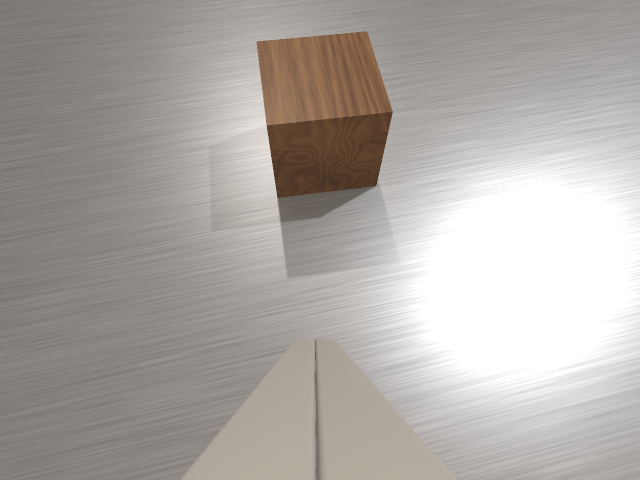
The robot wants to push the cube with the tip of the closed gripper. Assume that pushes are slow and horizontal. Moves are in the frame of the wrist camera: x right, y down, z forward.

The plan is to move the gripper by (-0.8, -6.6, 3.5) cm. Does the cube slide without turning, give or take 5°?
No.

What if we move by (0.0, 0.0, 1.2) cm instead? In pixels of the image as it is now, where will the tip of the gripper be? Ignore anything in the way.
(315, 337)
